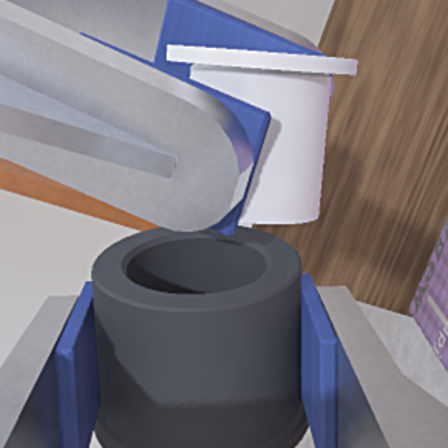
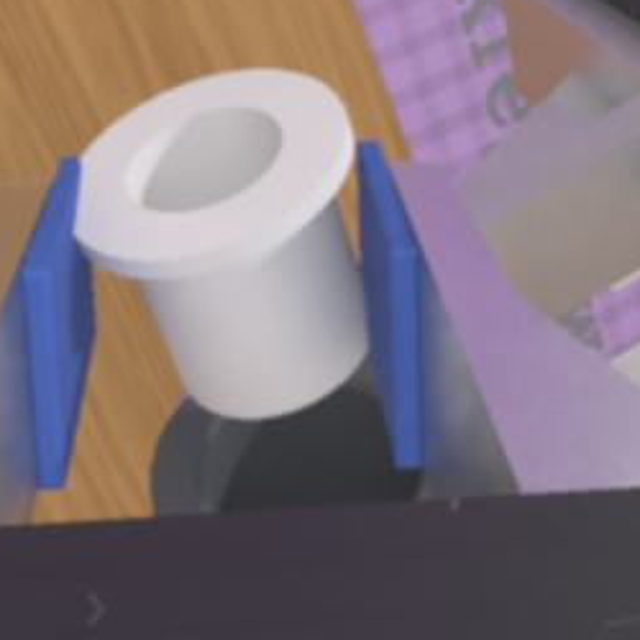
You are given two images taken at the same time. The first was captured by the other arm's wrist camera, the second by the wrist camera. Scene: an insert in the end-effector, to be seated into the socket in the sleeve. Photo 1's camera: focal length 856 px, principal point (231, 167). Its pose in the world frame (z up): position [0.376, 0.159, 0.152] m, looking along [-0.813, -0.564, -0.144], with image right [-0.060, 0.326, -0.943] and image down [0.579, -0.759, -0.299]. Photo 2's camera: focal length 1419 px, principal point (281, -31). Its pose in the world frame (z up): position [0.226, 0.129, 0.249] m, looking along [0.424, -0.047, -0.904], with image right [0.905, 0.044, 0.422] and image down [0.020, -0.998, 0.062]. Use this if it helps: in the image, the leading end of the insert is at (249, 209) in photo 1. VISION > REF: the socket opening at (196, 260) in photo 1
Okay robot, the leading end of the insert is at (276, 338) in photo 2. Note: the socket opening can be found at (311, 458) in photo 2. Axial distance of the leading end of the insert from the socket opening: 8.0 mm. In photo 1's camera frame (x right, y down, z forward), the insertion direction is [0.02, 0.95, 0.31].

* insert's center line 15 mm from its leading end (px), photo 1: (258, 102)
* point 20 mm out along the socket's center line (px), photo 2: (293, 292)
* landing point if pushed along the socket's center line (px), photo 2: (283, 400)
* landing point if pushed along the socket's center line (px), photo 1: (250, 262)

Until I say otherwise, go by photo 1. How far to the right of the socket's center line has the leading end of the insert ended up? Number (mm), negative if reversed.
7.6

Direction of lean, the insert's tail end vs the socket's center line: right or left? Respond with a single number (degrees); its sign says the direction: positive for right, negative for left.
6

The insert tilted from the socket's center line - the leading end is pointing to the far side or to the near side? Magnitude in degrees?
10° to the near side

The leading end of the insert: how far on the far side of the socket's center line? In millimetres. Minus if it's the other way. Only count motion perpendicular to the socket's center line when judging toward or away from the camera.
-1.1

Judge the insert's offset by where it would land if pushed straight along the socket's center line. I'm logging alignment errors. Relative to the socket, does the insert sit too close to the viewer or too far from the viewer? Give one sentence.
It sits too close to the viewer.

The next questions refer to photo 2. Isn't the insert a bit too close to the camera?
No

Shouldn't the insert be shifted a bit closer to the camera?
Yes

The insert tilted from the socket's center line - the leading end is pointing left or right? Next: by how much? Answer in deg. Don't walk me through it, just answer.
12° right
